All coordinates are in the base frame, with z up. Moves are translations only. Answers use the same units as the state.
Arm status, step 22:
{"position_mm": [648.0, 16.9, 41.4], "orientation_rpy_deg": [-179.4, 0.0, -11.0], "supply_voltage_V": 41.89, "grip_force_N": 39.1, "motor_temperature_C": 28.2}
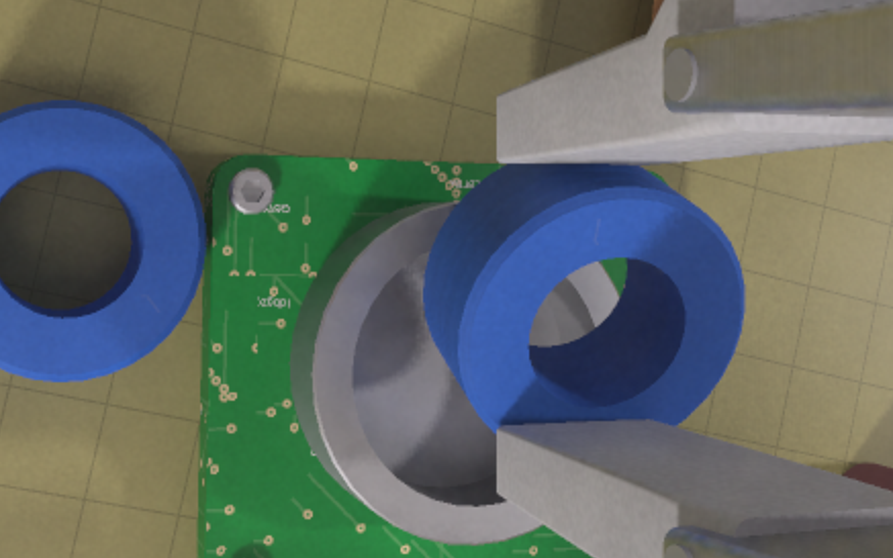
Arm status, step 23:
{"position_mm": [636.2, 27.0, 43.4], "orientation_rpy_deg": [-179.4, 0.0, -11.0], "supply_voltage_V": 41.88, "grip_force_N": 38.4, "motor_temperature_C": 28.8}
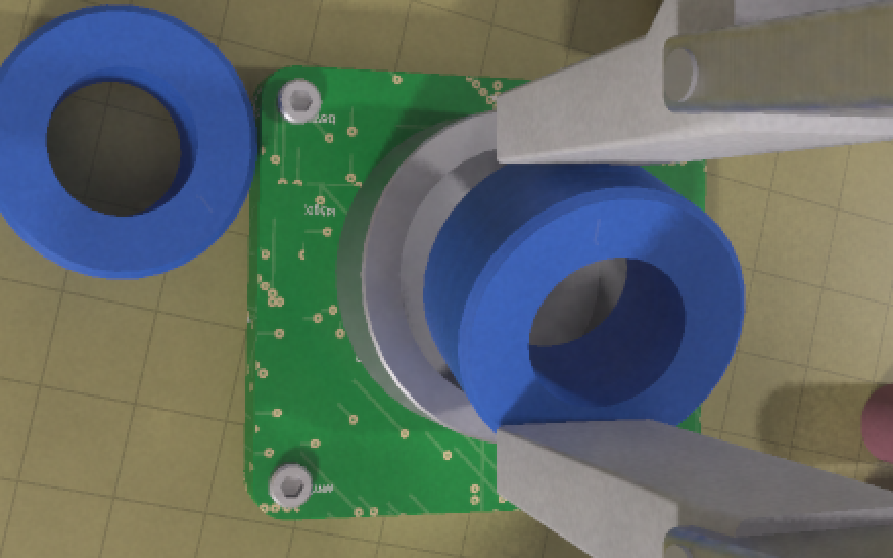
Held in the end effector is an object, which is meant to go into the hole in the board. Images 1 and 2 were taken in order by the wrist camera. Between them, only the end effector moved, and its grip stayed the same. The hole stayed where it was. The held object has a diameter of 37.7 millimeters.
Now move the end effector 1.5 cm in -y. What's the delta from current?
[0.0, -15.0, 0.0]

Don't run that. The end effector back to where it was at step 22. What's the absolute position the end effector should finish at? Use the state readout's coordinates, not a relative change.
[648.0, 16.9, 41.4]
